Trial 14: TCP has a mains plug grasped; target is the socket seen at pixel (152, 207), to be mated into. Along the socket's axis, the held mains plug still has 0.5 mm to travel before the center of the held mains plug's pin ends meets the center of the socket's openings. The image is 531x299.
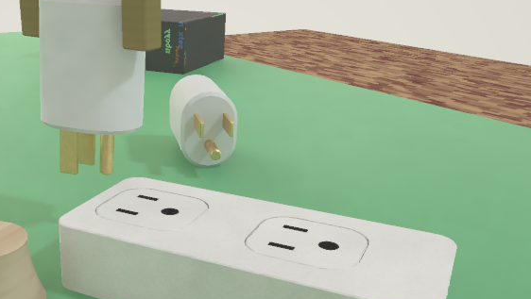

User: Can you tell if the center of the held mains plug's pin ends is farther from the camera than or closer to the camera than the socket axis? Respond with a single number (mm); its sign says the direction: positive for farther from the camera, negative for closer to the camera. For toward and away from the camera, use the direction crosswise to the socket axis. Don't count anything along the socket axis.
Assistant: +33
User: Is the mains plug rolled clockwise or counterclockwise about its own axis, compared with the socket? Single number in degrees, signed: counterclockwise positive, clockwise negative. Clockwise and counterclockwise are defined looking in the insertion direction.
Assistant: +7
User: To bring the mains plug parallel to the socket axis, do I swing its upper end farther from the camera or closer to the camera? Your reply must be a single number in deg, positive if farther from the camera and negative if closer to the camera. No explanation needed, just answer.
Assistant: -3
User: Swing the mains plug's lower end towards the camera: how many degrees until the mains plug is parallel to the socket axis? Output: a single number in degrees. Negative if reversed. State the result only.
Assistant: -3
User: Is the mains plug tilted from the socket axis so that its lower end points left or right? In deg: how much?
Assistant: 2° left
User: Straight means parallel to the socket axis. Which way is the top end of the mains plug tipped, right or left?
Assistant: It's tipped right.
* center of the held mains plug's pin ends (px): [91, 170]
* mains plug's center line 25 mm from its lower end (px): [91, 98]
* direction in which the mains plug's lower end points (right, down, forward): [-0.05, 0.94, 0.33]
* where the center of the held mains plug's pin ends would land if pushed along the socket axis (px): [91, 172]
